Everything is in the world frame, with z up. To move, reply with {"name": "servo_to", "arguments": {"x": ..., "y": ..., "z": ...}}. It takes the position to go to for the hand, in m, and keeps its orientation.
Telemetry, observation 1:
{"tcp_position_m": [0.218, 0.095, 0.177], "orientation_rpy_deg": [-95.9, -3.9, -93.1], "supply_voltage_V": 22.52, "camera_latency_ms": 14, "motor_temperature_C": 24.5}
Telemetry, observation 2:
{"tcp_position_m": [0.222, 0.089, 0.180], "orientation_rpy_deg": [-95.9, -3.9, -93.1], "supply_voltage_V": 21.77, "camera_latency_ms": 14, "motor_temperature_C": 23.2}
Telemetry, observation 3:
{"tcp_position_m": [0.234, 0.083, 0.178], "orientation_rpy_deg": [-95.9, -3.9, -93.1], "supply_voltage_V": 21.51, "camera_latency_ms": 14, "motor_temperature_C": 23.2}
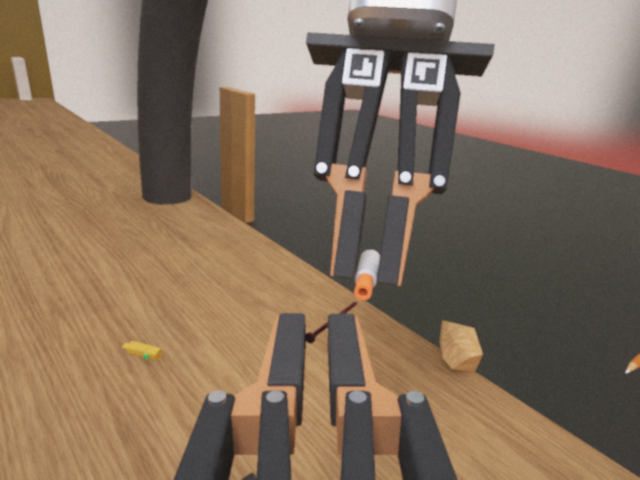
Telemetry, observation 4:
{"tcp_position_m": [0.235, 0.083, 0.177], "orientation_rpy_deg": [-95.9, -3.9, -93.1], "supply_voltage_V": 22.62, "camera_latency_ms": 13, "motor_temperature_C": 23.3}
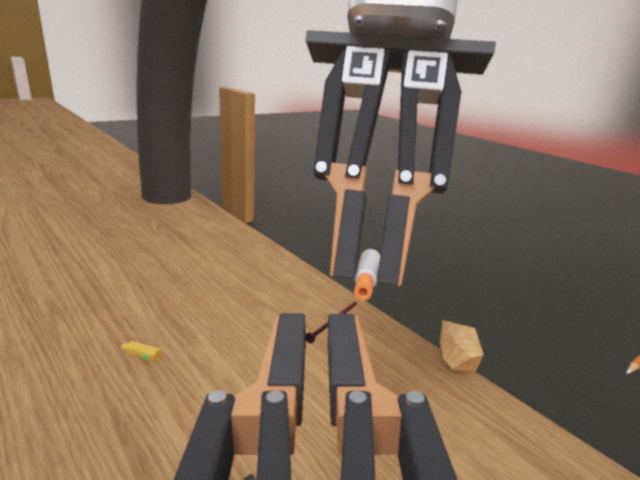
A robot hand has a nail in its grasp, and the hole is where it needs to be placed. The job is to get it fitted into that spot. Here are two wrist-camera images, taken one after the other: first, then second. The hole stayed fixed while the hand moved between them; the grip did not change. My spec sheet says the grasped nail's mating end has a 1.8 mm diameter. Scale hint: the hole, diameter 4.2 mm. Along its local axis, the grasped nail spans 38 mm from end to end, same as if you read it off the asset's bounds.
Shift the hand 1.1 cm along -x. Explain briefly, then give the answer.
Now at [0.235, 0.083, 0.177]
Move by [-0.011, 0.000, 0.000]
x: 0.235 - 0.011 = 0.224
y: 0.083 + 0.000 = 0.083
z: 0.177 + 0.000 = 0.177
Answer: {"name": "servo_to", "arguments": {"x": 0.224, "y": 0.083, "z": 0.177}}

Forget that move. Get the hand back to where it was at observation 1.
{"name": "servo_to", "arguments": {"x": 0.218, "y": 0.095, "z": 0.177}}
